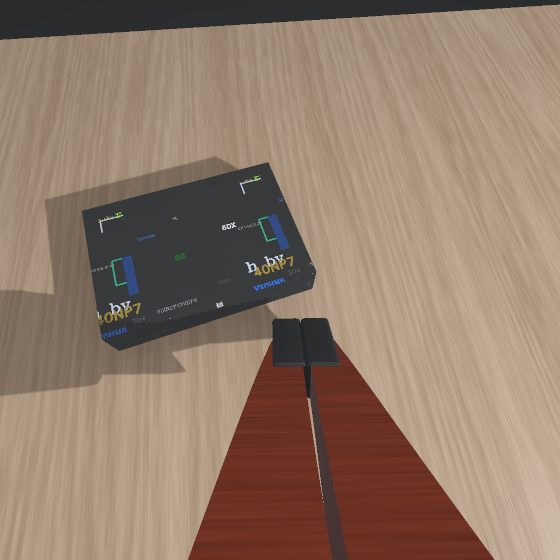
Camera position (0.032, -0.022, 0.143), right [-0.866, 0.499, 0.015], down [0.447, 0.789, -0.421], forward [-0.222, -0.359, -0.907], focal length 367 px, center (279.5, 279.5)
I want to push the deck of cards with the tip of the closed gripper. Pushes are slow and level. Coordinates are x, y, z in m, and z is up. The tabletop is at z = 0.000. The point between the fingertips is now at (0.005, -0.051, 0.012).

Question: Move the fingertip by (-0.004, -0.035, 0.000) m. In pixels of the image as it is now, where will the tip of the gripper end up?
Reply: (263, 257)

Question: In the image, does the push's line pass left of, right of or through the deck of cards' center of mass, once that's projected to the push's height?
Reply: Right of it

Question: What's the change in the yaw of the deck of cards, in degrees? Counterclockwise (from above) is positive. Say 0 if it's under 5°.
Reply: 15

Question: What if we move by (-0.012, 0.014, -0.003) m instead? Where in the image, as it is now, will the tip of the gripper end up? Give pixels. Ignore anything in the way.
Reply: (346, 351)
